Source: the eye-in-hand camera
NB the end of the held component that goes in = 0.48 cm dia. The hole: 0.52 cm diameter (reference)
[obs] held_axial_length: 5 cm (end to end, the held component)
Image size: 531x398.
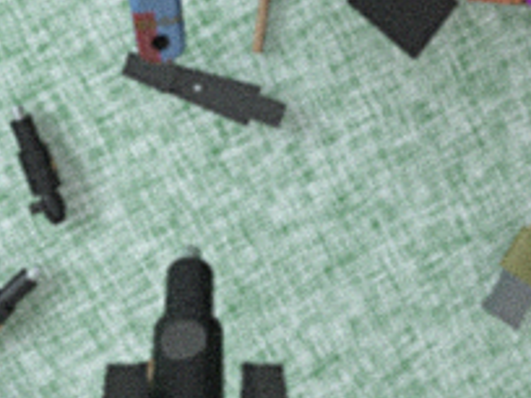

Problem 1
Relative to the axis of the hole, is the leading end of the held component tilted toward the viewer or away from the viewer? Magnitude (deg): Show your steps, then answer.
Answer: Leading end at [190, 253]
20 mm back along its center line: [188, 341]
If it were straight, that would be at [208, 341]
The difference has a component of 2.9 px toward the viewer
At about 3.72 px/mm, that's 2.9 / 3.72 = 0.8 mm
Its back end leans asin(0.8 / 20) = 2° that way, so its leading end points away from the viewer
Final answer: away, 2°
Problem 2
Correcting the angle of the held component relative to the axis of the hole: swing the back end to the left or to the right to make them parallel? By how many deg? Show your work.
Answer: Leading end at [190, 253]
20 mm back along its center line: [188, 341]
If it were straight, that would be at [208, 341]
The difference has a component of 20.1 px to the left
At about 5.82 px/mm, that's 20.1 / 5.82 = 3.5 mm
Its back end leans asin(3.5 / 20) = 10° that way, so its leading end points to the right
Final answer: right, 10°
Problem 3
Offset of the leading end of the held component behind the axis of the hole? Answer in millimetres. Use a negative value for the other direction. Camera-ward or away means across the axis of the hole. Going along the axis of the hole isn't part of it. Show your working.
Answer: Leading end at [190, 253], hole at [160, 42]
Gap along the axis ≈ 63.5 mm
Pushed straight in, it lands at [152, 67]
Its miss has a component of 22.3 px away from the viewer
Scale that way ≈ 3.2 px/mm
Offset = 22.3 / 3.2 = 7.0 mm
Final answer: 7.0
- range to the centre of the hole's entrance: 21.0 cm
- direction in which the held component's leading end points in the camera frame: [0.01, -0.49, 0.87]
